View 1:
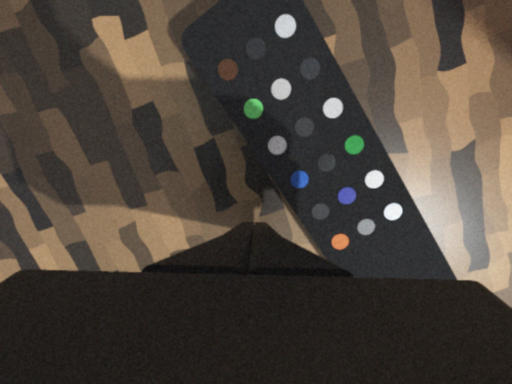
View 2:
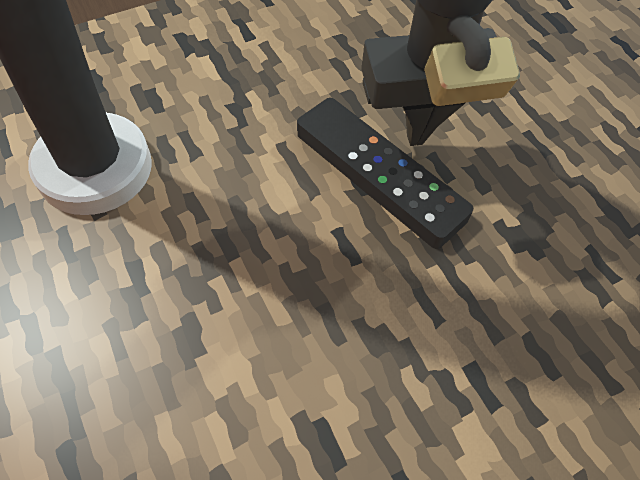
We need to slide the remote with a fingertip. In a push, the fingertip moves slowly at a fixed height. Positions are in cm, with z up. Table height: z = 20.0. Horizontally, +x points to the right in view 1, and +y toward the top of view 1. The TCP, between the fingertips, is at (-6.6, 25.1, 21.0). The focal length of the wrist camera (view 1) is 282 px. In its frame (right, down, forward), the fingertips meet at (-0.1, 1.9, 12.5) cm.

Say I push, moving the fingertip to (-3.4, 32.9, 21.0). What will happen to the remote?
It slides, and turns clockwise by about 35° (seen from above).
